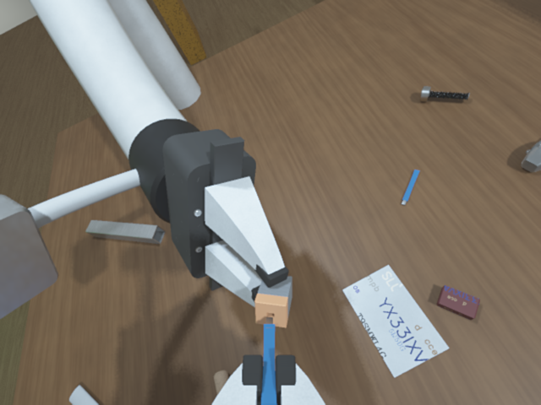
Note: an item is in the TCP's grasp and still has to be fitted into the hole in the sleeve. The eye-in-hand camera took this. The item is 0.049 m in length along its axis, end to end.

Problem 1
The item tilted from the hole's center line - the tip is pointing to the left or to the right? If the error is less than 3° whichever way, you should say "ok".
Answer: Left

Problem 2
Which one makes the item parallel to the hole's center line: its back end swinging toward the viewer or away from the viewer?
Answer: Away
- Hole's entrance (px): (270, 315)
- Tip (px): (269, 319)
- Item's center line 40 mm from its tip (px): (268, 385)
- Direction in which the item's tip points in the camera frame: [0.00, -0.27, 0.96]
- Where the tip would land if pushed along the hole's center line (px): (270, 316)
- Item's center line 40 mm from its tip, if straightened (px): (249, 395)
